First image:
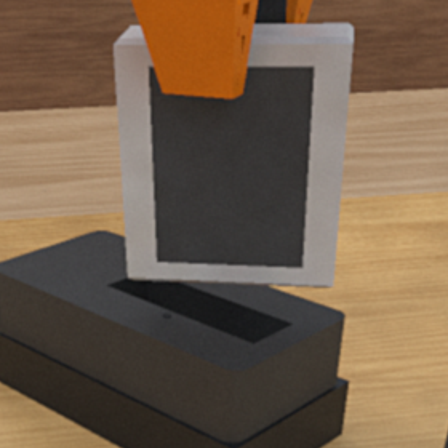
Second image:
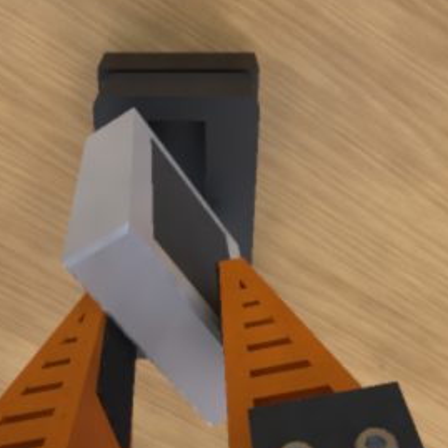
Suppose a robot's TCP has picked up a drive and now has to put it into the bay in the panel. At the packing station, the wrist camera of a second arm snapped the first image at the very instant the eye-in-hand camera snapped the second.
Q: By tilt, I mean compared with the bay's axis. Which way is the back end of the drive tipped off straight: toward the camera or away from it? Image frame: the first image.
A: The back end is tipped toward the camera.
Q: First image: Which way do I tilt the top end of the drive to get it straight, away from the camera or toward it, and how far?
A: Away from the camera, 4 degrees
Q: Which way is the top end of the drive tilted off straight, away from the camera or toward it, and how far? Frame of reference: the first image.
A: Toward the camera, 4 degrees
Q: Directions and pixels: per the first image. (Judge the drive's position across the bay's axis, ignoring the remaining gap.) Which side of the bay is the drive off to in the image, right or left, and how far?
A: Right, 8.1 mm
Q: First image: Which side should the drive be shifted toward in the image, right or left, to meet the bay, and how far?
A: Left, 8.1 mm
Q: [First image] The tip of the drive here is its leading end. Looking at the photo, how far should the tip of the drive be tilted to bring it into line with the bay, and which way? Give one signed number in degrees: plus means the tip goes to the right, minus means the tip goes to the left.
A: -2°
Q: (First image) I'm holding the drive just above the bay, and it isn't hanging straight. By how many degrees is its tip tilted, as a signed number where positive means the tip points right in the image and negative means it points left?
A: 2°
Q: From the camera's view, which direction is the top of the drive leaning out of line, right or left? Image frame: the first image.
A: Left
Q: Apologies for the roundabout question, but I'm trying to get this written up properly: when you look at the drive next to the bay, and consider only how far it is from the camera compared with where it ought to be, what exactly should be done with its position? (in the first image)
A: Move it farther from the camera
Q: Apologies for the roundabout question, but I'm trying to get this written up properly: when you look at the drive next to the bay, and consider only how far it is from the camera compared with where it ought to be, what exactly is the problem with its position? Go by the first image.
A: It's too close to the camera
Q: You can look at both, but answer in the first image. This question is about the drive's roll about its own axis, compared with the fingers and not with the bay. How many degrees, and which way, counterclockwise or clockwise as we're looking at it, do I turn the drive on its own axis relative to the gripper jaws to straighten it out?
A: 19 degrees clockwise
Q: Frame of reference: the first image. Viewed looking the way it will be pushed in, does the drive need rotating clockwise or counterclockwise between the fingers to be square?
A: clockwise
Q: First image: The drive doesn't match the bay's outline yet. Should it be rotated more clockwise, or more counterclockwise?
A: It should be rotated more clockwise.
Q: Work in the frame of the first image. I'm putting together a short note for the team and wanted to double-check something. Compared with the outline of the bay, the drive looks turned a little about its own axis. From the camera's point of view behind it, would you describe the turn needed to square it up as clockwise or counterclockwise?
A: Clockwise
